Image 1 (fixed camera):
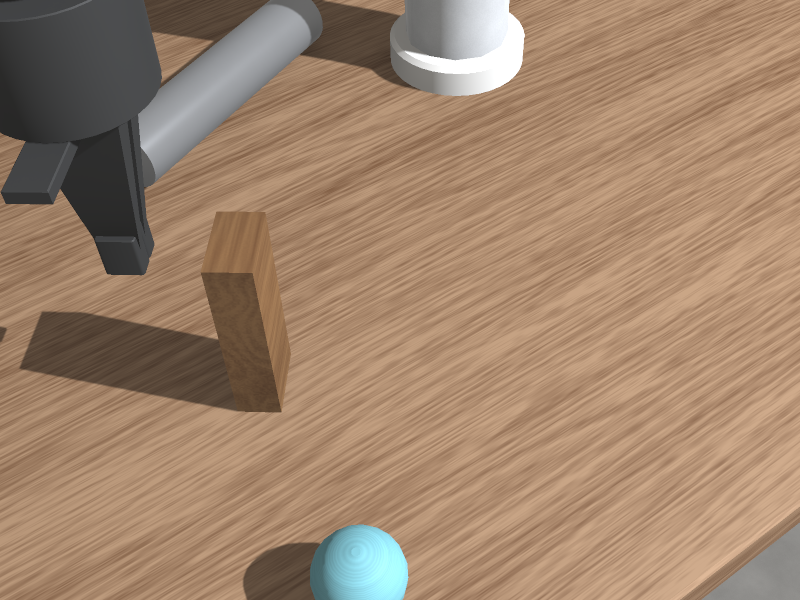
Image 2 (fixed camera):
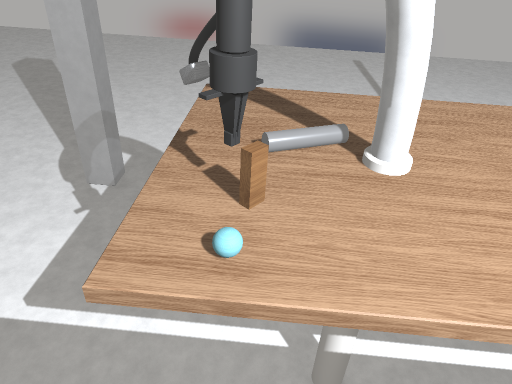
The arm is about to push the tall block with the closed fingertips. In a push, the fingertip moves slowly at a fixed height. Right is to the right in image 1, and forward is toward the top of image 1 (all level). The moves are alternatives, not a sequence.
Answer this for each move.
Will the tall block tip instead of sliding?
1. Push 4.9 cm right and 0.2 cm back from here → Yes
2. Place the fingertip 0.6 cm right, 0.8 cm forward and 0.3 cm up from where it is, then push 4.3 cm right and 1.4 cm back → Yes
